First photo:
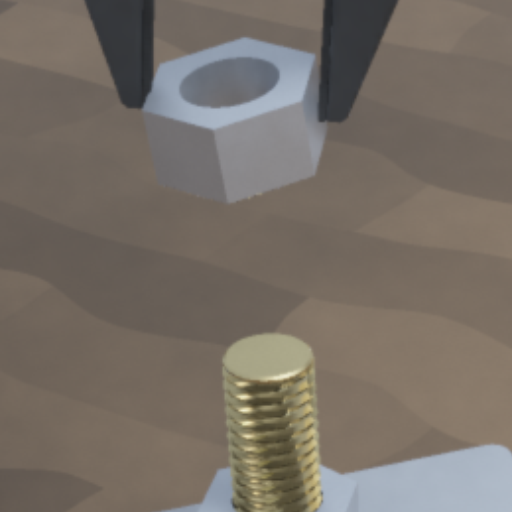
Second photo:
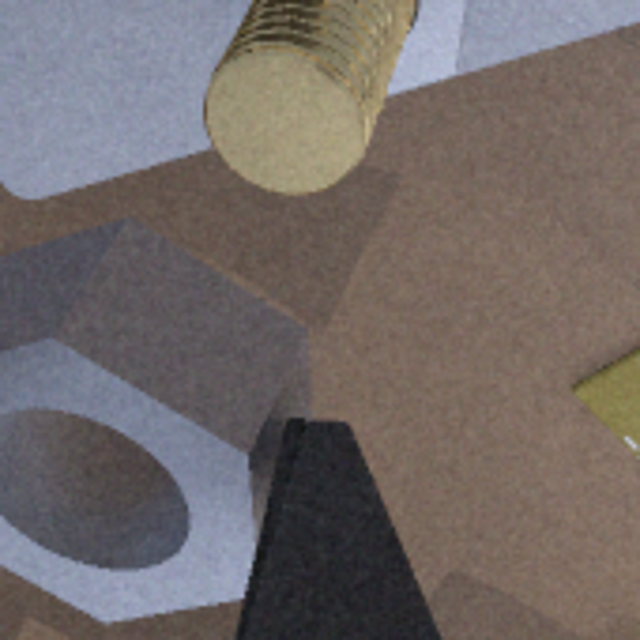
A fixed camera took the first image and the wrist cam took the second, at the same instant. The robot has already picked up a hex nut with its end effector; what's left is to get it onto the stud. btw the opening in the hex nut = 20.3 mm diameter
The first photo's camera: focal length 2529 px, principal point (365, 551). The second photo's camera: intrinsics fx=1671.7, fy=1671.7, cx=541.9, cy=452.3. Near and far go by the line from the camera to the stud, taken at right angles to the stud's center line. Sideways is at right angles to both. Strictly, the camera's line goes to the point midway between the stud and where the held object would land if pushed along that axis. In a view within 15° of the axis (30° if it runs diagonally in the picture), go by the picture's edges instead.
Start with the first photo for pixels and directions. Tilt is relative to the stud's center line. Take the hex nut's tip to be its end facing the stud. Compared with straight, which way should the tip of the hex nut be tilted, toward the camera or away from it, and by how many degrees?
Toward the camera, 3°
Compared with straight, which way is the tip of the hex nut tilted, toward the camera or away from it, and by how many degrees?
Away from the camera, 3°
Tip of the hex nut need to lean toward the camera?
Yes
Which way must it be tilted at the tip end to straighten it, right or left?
left
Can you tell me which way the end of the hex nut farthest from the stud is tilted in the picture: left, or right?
Left
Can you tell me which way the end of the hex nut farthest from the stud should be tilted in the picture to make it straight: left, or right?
Right
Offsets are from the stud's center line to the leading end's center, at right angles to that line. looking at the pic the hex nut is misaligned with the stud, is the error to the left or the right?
to the left
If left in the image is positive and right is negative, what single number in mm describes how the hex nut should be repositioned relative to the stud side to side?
-2.2 mm
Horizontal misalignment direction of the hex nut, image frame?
left
